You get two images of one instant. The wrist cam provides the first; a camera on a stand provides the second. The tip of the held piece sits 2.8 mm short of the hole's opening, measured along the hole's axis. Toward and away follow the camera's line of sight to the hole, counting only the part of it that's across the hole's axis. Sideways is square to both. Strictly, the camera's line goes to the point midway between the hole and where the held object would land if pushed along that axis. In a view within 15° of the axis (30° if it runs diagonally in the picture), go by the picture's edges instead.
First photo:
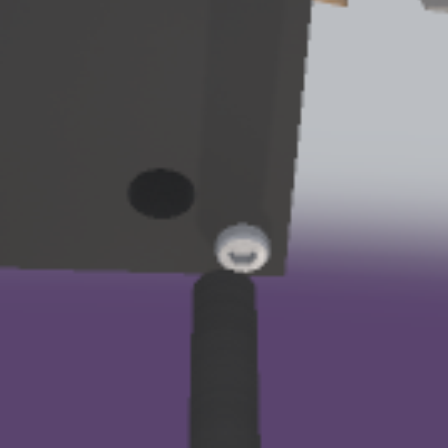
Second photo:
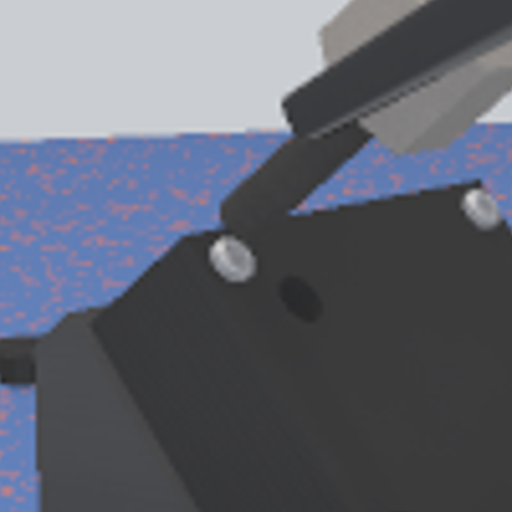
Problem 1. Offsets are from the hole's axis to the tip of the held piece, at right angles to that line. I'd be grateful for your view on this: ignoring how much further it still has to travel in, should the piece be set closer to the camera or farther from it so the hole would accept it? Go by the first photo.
closer
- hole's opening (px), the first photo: (161, 194)
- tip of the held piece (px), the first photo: (224, 284)
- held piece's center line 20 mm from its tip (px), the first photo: (224, 425)
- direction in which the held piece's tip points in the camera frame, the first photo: [0.00, -0.56, 0.83]
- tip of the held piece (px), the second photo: (236, 225)
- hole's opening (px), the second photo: (301, 298)
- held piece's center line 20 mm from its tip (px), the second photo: (325, 143)
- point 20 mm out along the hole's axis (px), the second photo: (391, 219)
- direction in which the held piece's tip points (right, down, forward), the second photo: [-0.66, 0.57, 0.50]
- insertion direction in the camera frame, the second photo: [-0.66, 0.57, 0.50]
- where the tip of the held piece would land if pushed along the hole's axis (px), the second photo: (223, 237)
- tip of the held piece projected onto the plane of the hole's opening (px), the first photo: (224, 266)
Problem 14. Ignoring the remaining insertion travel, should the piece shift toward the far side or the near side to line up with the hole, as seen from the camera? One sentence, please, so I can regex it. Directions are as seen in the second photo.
It should shift toward the far side.
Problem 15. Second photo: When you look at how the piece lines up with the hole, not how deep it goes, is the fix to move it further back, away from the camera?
Yes
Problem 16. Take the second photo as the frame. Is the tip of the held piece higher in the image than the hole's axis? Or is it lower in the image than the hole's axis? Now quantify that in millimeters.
higher, 13.7 mm
